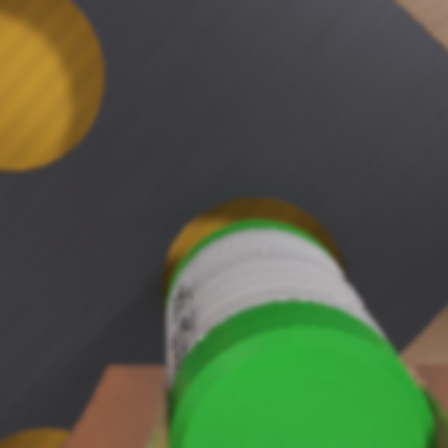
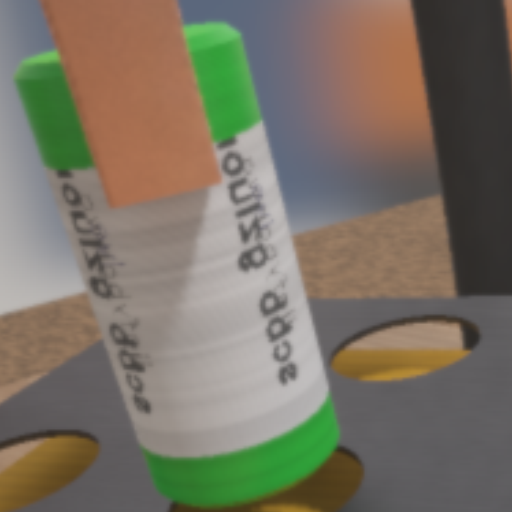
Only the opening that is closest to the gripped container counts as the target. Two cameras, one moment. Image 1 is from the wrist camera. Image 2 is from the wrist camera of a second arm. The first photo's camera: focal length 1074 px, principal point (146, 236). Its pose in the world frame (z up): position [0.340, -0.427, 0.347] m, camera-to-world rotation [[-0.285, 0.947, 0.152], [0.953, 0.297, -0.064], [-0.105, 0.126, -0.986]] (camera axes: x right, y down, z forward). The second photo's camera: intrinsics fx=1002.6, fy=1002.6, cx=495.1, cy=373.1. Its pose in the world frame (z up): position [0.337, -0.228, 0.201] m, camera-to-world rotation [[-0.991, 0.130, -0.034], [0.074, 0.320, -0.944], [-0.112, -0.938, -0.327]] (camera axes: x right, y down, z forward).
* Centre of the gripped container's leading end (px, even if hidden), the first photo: (255, 305)
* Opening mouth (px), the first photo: (254, 289)
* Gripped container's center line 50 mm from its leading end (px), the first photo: (280, 385)
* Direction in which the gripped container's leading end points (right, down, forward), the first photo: [0.02, -0.20, 0.98]
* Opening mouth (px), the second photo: (266, 490)
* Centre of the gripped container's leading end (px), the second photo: (249, 461)
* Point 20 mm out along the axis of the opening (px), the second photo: (241, 403)
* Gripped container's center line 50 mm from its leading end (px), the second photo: (179, 221)
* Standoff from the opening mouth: 7.3 mm
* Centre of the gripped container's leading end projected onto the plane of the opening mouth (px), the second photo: (259, 492)
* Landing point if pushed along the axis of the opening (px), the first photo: (253, 296)

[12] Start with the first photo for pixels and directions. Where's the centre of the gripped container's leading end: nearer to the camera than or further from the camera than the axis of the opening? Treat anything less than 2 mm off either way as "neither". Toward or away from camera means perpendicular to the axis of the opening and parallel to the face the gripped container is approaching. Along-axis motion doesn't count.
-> neither

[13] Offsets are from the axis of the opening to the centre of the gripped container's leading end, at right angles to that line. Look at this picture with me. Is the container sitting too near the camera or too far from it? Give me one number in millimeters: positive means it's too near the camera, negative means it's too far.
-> -1.4 mm

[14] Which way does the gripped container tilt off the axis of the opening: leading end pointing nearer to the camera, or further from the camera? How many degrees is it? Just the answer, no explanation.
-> 0 deg
